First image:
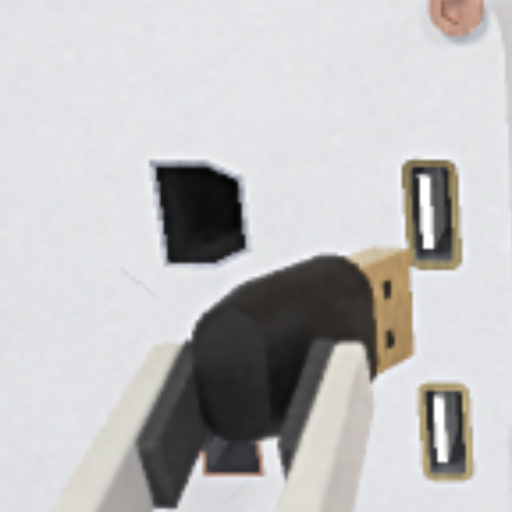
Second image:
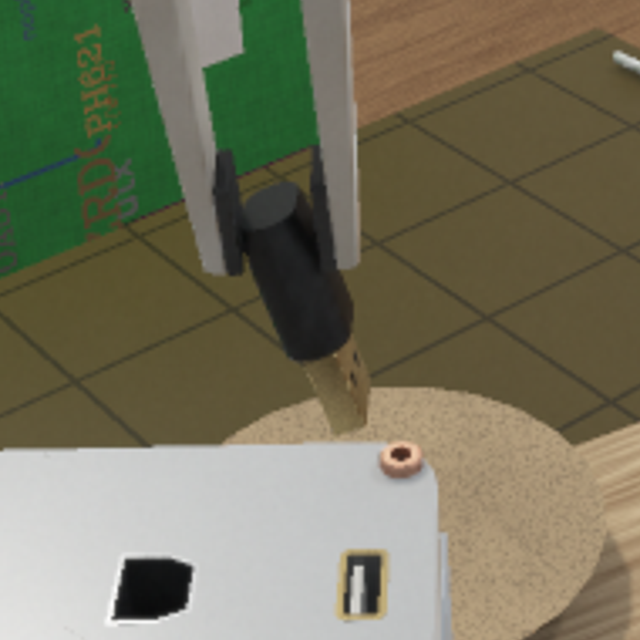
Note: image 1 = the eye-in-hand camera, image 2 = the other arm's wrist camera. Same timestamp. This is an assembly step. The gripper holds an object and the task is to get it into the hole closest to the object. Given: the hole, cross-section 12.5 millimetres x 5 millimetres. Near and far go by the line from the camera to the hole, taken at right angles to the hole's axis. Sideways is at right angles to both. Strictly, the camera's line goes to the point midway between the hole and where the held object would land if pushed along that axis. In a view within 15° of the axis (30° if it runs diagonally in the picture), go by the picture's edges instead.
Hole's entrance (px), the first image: (432,215)
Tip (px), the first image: (394,301)
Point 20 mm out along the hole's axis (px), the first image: (405,262)
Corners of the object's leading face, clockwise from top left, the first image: (372,245), (410,248), (415,356), (378,352)
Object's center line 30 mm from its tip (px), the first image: (239,372)
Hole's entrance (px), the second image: (362,584)
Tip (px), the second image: (353,408)
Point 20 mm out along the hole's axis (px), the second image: (354,471)
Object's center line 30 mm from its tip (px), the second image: (272,214)
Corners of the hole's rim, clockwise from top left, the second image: (347,554), (382,553), (378,614), (342,615)
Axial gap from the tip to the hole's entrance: 3.11 cm
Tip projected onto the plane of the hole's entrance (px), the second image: (367,588)
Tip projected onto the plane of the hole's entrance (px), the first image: (437,221)

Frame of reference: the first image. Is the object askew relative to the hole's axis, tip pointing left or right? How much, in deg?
Right, 17.4°

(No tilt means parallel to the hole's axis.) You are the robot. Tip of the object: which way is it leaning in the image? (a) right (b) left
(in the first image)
a

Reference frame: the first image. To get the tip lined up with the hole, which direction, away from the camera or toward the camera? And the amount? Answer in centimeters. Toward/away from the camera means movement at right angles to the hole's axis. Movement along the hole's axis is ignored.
Toward, 0.04 cm

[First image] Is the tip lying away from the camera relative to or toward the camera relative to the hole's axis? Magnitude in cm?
Away, 0.04 cm

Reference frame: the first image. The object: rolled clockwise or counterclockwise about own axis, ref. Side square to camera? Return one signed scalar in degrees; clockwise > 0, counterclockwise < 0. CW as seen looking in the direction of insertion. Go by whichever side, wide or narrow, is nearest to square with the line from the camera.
26.1

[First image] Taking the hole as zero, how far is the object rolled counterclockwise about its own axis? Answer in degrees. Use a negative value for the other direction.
0.5
